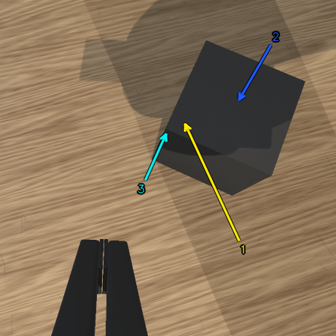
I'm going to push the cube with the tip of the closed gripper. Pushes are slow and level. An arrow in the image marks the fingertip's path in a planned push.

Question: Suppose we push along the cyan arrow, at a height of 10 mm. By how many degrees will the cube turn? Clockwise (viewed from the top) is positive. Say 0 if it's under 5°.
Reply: 19
